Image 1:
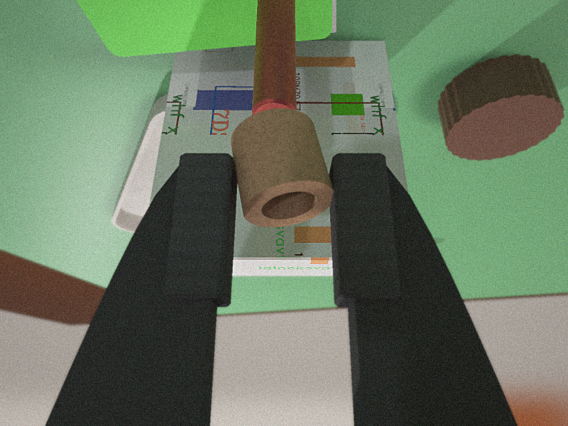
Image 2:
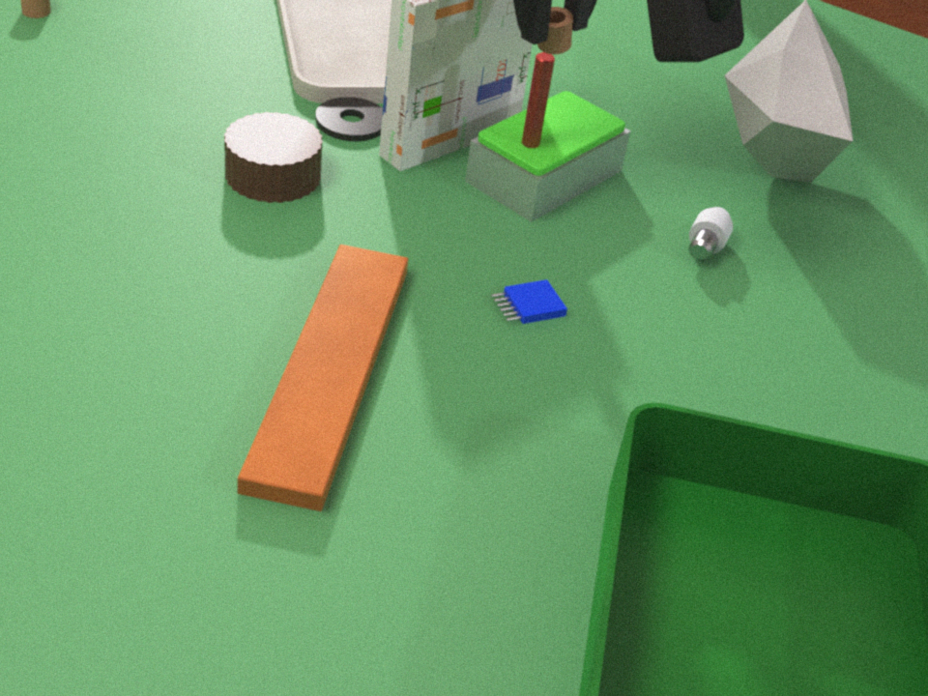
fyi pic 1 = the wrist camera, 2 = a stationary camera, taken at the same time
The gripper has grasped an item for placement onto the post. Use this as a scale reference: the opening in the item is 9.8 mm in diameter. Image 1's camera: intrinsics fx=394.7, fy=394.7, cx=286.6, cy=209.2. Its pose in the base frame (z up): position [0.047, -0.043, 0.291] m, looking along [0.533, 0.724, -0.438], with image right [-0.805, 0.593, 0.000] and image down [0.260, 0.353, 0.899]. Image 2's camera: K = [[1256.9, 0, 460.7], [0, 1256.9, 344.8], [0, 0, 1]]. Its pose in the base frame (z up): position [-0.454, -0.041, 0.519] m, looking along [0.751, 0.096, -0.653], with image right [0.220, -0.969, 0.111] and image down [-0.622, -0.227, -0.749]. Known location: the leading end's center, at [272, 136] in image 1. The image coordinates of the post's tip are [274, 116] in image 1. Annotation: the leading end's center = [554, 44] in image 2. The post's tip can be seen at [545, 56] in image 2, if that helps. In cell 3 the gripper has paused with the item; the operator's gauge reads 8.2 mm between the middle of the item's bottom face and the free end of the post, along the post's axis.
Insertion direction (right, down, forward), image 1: [0.00, -0.90, 0.44]
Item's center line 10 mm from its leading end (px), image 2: [554, 26]
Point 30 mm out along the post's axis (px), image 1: [271, 252]
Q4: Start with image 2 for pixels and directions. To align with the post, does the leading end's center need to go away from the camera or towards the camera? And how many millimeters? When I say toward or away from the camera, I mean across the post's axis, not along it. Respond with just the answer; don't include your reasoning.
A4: 3 mm away
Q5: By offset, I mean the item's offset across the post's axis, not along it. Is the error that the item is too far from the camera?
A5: No
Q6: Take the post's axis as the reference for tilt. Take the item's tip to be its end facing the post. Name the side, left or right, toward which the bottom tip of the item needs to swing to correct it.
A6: left
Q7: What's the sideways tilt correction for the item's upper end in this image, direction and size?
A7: Right, 7°
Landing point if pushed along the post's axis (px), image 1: [273, 102]
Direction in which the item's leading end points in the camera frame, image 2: [0.03, 0.65, 0.76]
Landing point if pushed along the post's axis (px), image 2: [551, 60]
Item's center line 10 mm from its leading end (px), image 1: [283, 180]
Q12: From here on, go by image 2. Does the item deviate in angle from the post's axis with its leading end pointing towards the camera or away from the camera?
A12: Away
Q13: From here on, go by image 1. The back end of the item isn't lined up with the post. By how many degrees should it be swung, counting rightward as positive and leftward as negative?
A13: -12°
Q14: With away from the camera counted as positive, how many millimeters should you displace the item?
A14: 4 mm
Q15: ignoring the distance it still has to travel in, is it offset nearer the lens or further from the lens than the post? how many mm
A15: nearer the lens, 4 mm
